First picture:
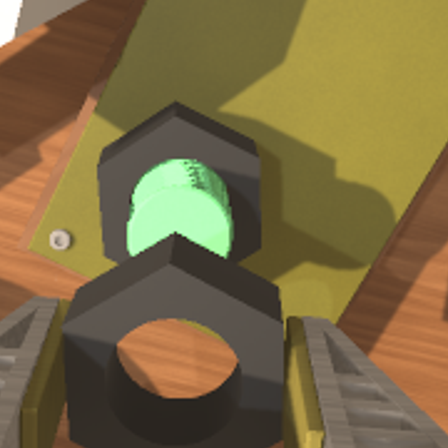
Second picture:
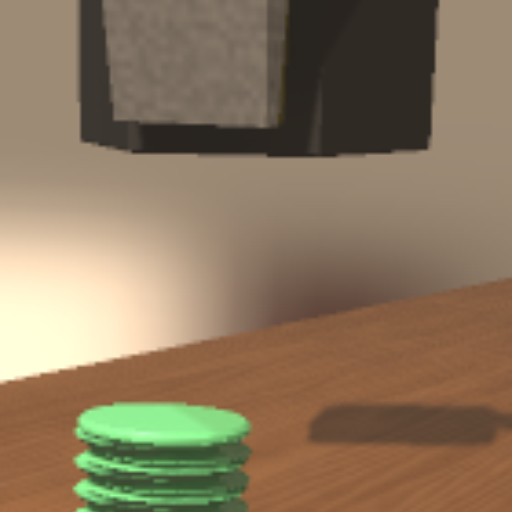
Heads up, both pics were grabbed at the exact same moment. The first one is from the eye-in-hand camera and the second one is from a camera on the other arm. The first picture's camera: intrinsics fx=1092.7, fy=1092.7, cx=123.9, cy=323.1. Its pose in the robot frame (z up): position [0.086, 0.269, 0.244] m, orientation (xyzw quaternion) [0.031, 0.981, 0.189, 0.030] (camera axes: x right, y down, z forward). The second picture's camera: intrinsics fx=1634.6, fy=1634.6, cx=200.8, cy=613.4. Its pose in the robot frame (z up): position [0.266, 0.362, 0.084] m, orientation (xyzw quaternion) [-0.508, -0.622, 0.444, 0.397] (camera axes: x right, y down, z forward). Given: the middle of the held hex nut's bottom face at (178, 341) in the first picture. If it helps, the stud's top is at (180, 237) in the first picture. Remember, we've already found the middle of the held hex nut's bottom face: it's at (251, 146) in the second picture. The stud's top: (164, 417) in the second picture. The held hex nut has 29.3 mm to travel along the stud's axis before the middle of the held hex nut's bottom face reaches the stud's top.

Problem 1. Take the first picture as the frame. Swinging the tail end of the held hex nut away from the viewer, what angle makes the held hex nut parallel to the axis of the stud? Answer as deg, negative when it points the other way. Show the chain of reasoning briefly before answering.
If it were straight, the held hex nut would be seen about 23° from end-on
It's seen about 22° from end-on
Its tail end leans 23 - 22 = 1° toward the viewer, so its leading end points away from the viewer
=> 1

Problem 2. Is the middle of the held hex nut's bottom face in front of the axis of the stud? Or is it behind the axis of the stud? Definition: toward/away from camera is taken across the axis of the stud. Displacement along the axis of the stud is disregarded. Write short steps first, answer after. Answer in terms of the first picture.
The first picture: leading end at (178, 341), stud at (180, 237)
The second picture: leading end at (251, 146), stud at (164, 417)
Let g be the gap along the axis, d the offset away from the first picture's camera, and s the offset to the right in the first picture
s ≈ -0.3 mm
In the first picture it looks 16.7 mm out along the axis: 0.3 g + 0.95 d = 16.7
In the second picture it looks 28.4 mm out along the axis: 0.98 g - 0.04 d + 0.17 s = 28.4
Solving: g = 29.4 mm, d = 8.3 mm
=> behind

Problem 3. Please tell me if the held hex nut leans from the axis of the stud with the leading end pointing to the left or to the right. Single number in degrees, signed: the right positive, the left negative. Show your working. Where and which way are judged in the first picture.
Leading end at (178, 341)
10 mm back along its center line: (175, 365)
If it were straight, that would be at (178, 366)
The difference has a component of 3.0 px to the left
At about 6.54 px/mm, that's 3.0 / 6.54 = 0.5 mm
Its tail end leans asin(0.5 / 10) = 3° that way, so its leading end points to the right
=> 3
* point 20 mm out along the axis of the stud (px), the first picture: (180, 273)
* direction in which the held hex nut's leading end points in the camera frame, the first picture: [0.09, -0.35, 0.93]
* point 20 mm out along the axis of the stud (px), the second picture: (171, 232)
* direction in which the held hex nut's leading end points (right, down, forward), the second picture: [-0.01, 0.94, 0.33]
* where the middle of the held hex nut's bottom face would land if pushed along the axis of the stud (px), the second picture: (237, 423)
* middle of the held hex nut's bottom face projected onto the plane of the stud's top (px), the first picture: (178, 280)

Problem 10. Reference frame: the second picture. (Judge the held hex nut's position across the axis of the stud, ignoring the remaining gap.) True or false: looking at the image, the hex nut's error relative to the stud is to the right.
True

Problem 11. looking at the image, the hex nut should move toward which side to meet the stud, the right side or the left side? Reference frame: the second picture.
the left side
